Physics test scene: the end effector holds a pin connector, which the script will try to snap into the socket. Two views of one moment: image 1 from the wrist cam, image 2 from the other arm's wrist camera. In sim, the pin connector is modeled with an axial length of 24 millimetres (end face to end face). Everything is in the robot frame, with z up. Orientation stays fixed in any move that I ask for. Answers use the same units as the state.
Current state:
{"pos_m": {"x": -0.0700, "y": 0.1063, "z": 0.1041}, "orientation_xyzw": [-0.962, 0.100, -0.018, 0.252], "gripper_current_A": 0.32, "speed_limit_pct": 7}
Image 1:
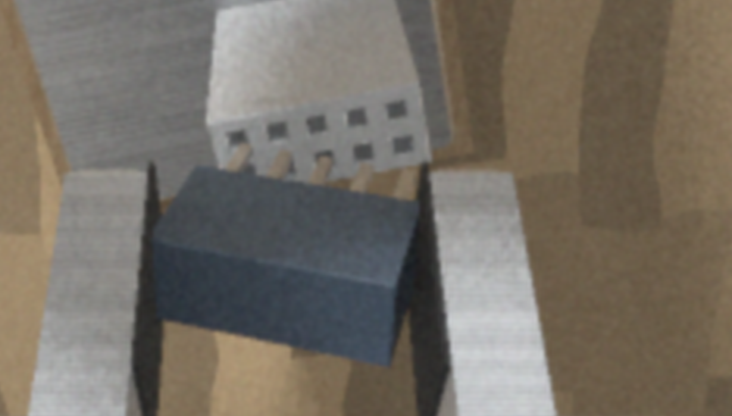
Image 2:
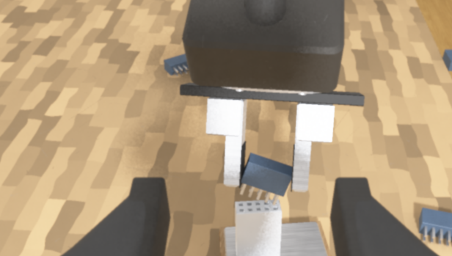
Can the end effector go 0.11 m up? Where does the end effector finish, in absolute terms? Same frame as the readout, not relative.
{"x": -0.0700, "y": 0.1063, "z": 0.2141}
